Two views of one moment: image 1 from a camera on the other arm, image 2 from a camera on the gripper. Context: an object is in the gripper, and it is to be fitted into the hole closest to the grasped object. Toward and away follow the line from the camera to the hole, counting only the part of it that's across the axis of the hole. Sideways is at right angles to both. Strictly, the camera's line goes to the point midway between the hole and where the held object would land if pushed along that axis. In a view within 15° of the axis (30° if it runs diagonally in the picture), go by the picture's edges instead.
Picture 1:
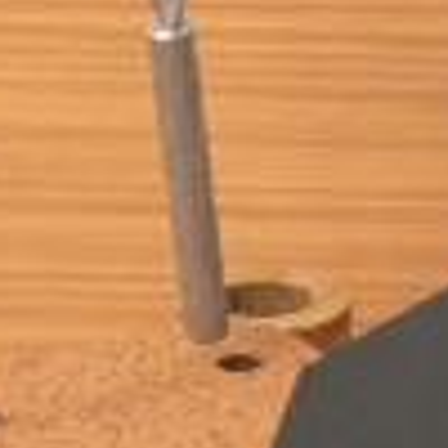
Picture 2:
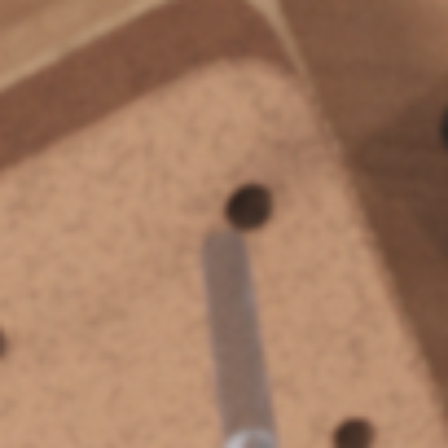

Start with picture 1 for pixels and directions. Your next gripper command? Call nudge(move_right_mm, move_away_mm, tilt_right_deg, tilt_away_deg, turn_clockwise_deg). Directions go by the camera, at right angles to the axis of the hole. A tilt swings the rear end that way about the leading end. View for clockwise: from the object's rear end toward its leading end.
nudge(2.9, 2.2, 5, 5, 0)
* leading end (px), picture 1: [208, 335]
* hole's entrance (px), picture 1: [239, 363]
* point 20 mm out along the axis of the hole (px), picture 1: [235, 163]
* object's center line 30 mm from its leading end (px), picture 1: [171, 38]
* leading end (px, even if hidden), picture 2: [223, 249]
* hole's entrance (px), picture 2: [249, 207]
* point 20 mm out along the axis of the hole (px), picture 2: [293, 309]
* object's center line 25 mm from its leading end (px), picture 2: [245, 410]
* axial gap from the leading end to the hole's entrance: 3.7 mm
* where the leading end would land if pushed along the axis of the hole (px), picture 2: [216, 231]
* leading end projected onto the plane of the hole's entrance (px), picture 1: [209, 372]
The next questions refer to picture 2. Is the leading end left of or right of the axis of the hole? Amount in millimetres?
left, 3.5 mm
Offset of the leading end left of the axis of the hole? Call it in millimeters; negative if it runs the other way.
3.5
